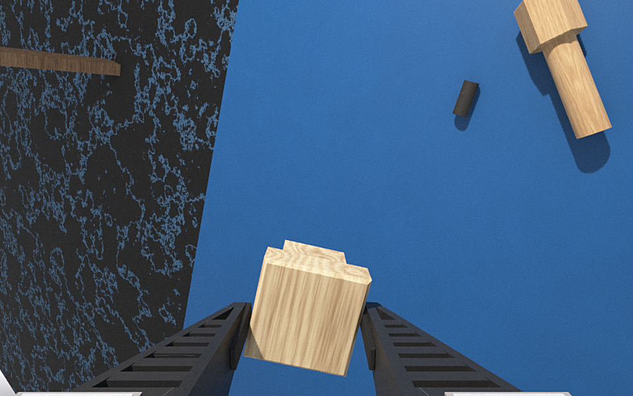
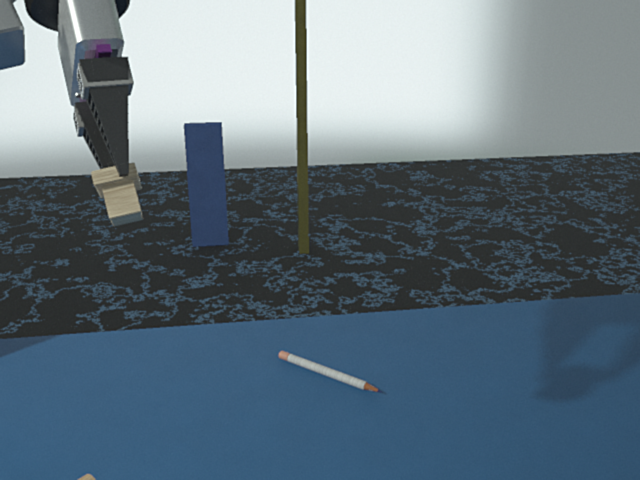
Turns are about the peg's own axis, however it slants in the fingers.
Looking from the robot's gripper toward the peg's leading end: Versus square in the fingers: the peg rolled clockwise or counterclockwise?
Clockwise
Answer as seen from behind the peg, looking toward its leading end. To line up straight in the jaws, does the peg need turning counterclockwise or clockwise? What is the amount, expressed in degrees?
Counterclockwise, 13°
